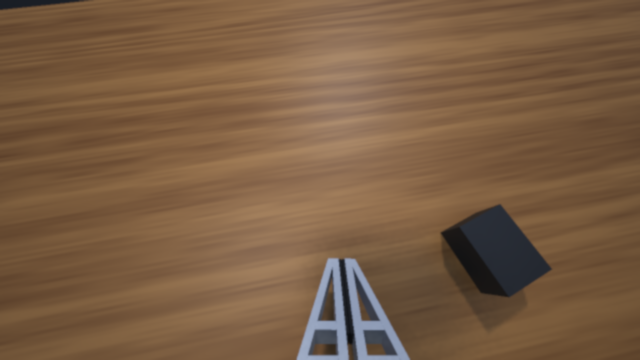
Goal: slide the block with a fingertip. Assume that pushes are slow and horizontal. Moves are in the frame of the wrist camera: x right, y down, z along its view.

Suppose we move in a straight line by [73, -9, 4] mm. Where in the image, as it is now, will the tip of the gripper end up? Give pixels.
[501, 240]

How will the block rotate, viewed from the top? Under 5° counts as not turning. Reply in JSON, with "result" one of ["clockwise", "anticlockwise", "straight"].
{"result": "clockwise"}

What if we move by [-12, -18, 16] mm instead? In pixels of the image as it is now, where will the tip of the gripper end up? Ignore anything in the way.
[315, 216]
